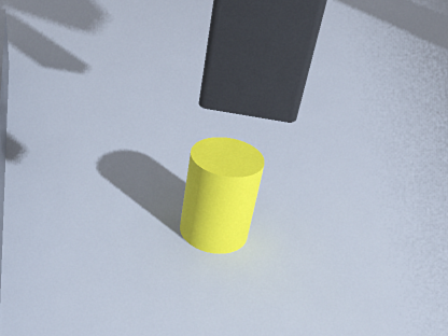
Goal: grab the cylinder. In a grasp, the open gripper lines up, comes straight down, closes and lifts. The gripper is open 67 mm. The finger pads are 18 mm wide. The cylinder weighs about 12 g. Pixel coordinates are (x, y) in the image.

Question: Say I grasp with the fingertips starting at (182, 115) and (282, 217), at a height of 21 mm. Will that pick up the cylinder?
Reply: Yes
